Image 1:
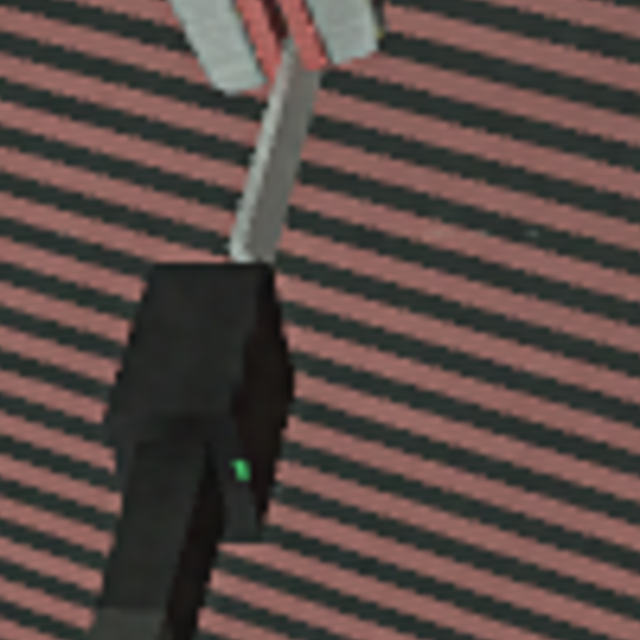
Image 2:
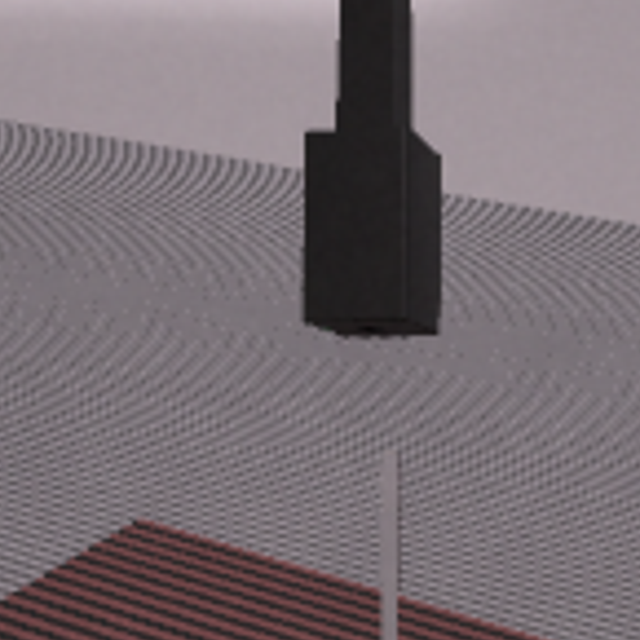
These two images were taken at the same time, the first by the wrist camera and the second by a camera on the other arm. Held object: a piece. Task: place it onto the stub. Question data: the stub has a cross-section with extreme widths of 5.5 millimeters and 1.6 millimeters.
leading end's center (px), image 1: [224, 325]
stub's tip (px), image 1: [247, 272]
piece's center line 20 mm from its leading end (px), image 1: [178, 495]
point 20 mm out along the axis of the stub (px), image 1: [205, 426]
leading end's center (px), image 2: [373, 329]
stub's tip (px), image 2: [390, 450]
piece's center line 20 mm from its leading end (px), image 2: [375, 128]
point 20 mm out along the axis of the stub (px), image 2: [392, 253]
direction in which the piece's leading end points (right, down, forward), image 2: [-0.01, 1.00, -0.02]
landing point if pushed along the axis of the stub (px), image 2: [372, 450]
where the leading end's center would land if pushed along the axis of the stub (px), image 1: [248, 237]
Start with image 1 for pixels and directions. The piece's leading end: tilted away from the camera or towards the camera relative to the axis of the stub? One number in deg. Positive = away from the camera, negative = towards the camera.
0
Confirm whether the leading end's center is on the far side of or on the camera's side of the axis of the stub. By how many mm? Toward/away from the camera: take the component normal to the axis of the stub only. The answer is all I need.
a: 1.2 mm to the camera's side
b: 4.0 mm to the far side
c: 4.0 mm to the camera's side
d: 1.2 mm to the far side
c
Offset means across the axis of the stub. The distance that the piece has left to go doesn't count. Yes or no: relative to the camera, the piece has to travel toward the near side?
No
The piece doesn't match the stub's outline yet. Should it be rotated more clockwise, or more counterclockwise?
It should be rotated more counterclockwise.
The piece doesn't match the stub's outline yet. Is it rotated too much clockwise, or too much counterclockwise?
It's rotated too much clockwise.
